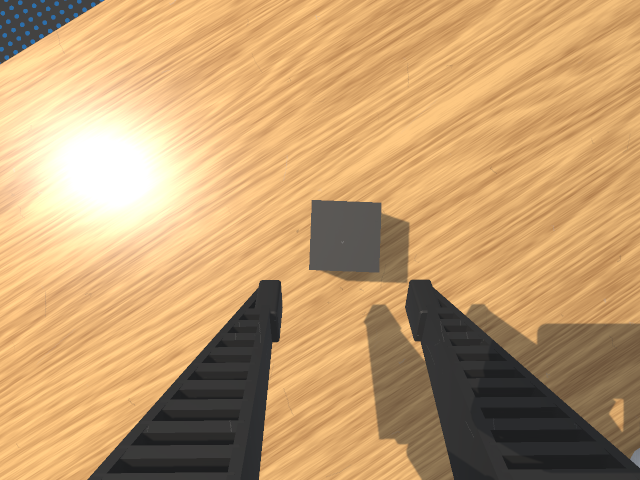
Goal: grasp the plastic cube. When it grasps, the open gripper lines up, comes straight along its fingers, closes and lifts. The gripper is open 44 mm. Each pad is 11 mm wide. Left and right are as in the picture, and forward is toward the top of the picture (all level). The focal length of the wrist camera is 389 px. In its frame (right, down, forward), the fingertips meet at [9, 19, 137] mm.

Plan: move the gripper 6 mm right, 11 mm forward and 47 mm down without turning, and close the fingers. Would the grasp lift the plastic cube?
Yes

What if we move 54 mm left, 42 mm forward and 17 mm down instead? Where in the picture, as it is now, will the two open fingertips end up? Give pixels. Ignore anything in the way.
[149, 184] and [260, 183]

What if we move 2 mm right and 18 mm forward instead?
[289, 242] and [413, 242]

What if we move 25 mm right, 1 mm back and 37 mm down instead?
[344, 287] and [442, 286]

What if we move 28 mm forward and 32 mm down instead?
[288, 220] and [389, 220]
